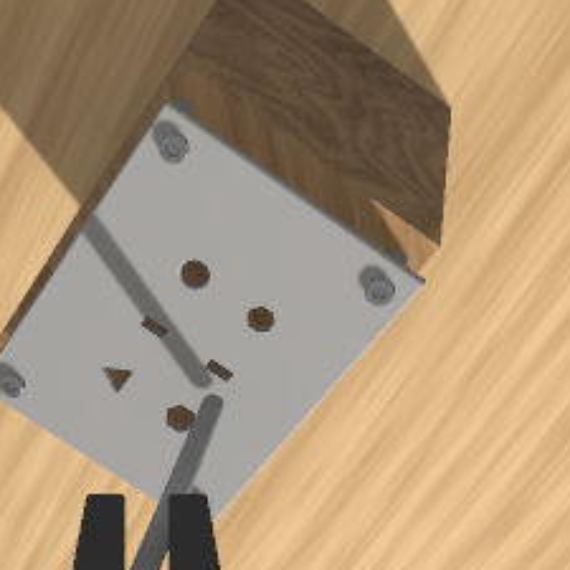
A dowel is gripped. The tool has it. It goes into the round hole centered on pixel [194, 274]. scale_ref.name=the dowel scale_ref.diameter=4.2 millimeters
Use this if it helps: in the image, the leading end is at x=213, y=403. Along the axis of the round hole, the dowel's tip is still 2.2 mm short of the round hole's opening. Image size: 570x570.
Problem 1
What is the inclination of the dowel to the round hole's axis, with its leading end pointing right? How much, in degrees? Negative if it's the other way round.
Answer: 2
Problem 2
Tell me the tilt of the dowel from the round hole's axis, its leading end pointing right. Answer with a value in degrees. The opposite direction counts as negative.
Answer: 2
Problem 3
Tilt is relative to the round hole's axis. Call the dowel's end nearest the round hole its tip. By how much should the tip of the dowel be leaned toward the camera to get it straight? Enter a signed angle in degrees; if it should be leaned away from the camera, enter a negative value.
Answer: 6°
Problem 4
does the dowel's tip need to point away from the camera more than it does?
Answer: no
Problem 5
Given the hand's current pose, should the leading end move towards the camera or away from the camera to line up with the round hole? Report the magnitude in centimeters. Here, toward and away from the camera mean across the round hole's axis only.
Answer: towards, 2.29 cm
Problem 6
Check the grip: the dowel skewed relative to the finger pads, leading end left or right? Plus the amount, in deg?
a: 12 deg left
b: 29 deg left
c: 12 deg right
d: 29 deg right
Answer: c
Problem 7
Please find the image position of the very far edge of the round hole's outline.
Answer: x=189, y=286
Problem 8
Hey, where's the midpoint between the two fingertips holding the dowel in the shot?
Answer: x=146, y=534
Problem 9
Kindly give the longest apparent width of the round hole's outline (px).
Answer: 30 px
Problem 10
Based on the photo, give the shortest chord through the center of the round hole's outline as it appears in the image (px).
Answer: 26 px
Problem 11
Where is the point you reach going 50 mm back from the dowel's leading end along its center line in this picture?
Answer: x=157, y=538
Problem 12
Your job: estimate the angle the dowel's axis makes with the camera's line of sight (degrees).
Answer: 27 deg
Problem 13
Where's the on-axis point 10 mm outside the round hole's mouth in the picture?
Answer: x=183, y=299
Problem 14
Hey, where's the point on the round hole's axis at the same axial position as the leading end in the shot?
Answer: x=191, y=279
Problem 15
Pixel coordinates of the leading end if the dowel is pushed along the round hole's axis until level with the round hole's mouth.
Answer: x=215, y=397
